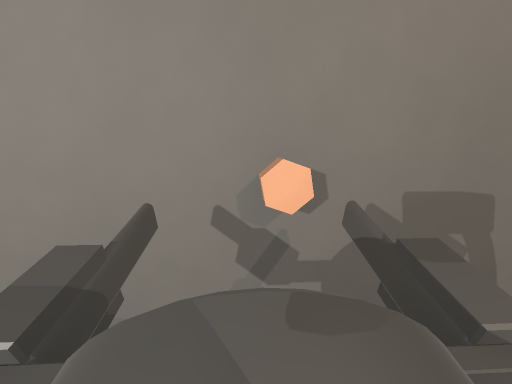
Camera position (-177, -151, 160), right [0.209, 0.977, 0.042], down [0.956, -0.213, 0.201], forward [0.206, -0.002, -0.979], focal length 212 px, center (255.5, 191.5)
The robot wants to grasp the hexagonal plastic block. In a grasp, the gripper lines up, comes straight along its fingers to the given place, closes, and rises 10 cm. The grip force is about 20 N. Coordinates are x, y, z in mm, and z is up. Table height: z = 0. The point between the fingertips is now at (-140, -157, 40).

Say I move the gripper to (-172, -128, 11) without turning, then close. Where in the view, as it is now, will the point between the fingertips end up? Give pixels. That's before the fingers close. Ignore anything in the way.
(282, 148)

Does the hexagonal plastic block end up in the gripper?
No

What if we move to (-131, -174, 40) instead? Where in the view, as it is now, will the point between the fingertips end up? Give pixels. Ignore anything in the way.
(227, 233)

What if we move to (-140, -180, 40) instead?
(213, 222)

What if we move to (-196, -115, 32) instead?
(301, 102)

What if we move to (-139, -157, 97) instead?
(255, 268)
